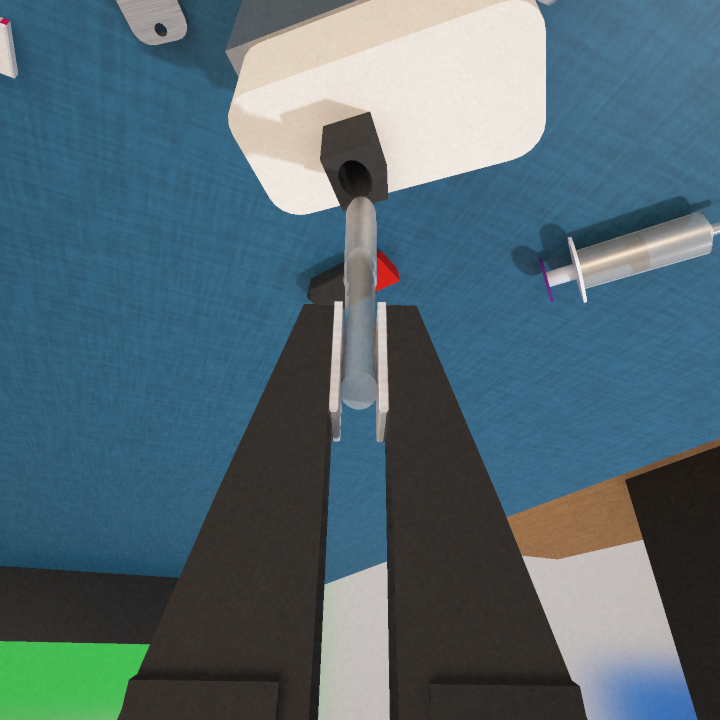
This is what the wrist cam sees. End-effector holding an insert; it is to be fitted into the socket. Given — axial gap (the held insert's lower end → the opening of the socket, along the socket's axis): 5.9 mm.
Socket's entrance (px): (355, 180)
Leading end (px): (361, 211)
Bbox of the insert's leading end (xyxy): [348, 196, 373, 225]
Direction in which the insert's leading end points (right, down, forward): [0.01, -0.84, 0.54]
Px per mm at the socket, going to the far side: 3.5

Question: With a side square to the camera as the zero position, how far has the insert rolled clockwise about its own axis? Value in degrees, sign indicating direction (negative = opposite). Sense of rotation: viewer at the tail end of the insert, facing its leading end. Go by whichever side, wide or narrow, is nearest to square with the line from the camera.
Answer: 0

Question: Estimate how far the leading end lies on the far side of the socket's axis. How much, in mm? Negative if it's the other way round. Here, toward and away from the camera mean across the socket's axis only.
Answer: +4

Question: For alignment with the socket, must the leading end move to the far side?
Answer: No

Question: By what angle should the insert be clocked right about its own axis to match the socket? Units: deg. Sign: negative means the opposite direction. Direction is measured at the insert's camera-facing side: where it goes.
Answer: -19

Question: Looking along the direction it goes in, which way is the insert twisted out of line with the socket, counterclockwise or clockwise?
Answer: It's twisted 19° clockwise out of line.

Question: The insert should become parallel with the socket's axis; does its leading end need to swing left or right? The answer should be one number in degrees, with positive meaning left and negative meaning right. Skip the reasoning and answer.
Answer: 0
